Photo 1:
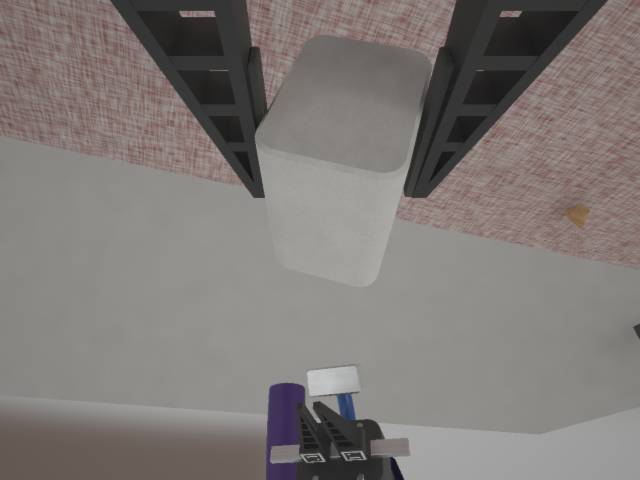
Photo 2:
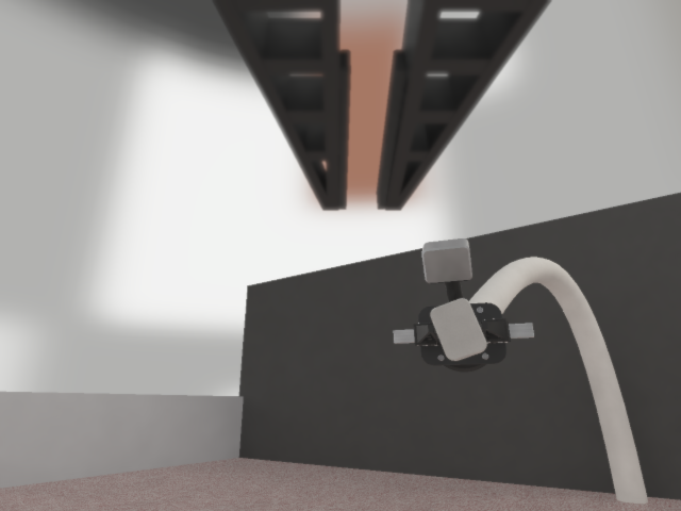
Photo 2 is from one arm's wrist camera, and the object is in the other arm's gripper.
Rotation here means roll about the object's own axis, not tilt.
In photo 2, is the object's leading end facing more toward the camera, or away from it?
Toward
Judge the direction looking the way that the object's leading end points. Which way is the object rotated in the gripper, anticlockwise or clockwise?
Clockwise
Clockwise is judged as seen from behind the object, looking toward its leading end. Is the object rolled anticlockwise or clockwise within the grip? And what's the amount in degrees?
Clockwise, 17°
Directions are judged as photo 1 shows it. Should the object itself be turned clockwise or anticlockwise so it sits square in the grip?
Anticlockwise
